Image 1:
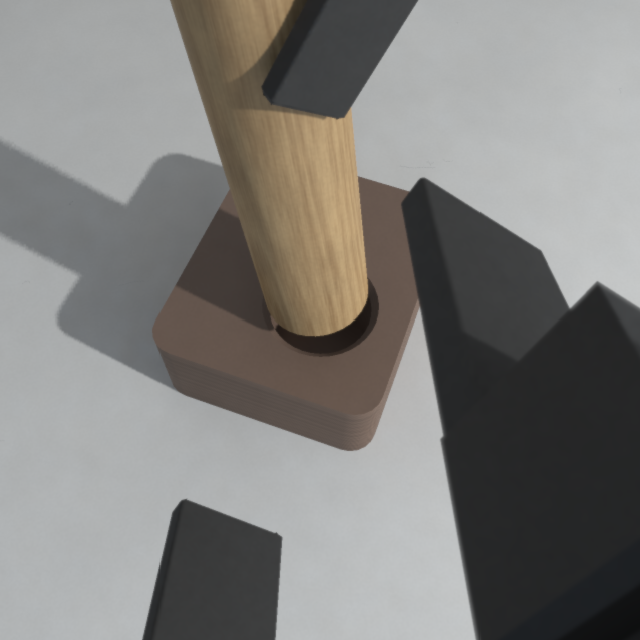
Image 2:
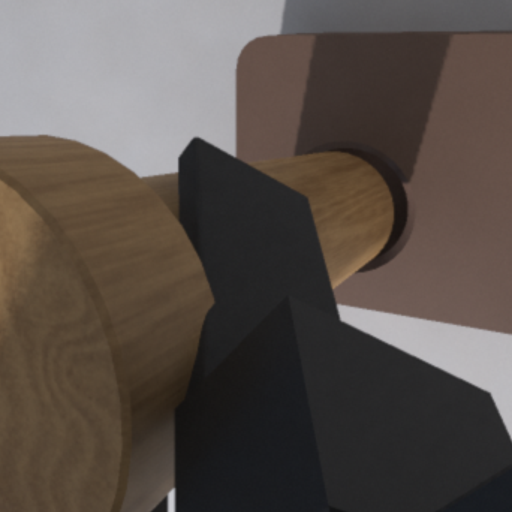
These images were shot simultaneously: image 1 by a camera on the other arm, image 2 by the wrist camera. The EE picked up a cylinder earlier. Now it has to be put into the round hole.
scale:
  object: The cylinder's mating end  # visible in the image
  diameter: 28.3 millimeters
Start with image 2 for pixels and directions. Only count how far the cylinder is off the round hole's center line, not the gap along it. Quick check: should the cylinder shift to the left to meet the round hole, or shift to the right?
It should shift to the right.
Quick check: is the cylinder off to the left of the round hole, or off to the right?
It's off to the left.
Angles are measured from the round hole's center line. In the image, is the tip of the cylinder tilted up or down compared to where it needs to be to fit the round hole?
down
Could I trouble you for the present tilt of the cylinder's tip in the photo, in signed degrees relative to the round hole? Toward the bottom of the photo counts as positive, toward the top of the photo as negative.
+7.7°
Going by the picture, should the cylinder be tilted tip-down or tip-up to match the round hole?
tip-up
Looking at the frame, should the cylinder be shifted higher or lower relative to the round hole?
Lower
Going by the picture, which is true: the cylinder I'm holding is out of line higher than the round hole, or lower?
higher
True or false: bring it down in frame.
True
